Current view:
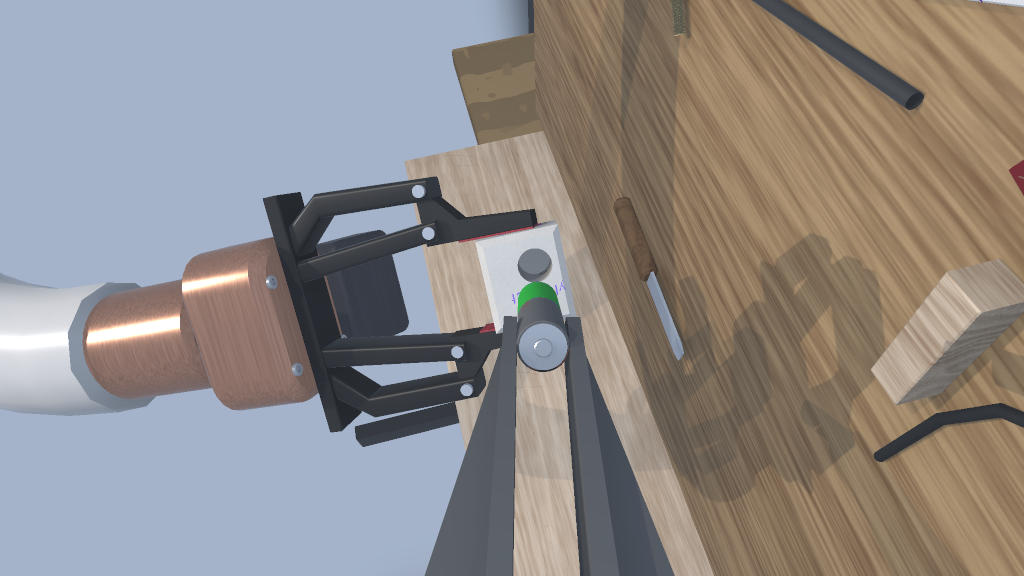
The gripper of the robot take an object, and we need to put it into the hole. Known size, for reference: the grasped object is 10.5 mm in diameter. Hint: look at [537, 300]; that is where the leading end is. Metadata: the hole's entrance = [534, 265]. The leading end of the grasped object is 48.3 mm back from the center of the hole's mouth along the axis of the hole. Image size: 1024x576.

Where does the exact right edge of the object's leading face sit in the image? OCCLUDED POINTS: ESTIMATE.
[556, 301]
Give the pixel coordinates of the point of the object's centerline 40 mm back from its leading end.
[542, 341]
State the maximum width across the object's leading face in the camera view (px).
38 px
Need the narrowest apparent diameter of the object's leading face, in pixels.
37 px
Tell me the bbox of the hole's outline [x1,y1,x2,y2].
[517, 248, 552, 282]
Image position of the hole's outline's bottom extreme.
[534, 282]
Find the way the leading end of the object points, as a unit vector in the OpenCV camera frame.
[0.03, -0.19, 0.98]
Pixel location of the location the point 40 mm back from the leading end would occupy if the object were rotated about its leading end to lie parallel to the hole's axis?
[542, 341]
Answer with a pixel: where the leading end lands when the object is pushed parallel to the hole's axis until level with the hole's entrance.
[534, 271]
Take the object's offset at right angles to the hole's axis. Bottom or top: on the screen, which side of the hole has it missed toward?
bottom
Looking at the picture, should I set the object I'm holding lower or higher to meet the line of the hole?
higher
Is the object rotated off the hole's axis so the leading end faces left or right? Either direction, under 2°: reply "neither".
neither
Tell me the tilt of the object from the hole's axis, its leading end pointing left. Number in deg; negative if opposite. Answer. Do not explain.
0
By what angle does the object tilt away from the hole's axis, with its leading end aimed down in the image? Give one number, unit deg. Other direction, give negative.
0
